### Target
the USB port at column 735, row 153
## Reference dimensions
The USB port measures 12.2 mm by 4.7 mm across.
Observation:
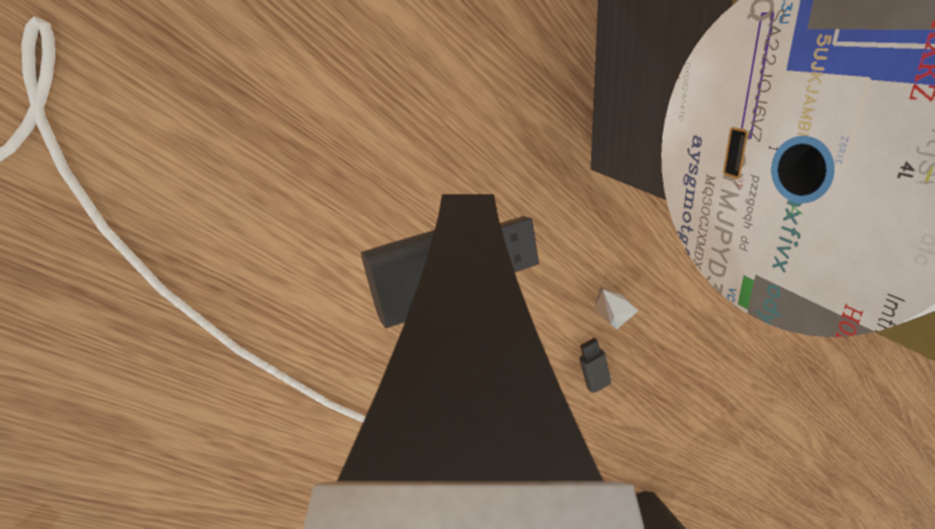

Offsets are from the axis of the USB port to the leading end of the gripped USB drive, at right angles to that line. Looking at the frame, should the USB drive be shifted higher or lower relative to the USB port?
Higher

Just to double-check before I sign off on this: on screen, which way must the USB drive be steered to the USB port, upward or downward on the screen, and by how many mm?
Upward, 10.8 mm

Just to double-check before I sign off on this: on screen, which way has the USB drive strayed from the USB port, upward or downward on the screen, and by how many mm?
Downward, 10.8 mm

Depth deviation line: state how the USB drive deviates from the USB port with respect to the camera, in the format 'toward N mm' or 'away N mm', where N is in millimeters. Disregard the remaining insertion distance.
away 4.3 mm

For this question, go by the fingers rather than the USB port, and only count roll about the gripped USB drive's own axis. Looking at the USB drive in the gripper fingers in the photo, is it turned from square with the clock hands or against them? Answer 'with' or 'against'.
against

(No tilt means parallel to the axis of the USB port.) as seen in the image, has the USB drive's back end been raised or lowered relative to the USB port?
it's been lowered.

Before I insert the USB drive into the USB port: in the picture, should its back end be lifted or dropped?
Lifted

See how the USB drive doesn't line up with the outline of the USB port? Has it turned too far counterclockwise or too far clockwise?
counterclockwise
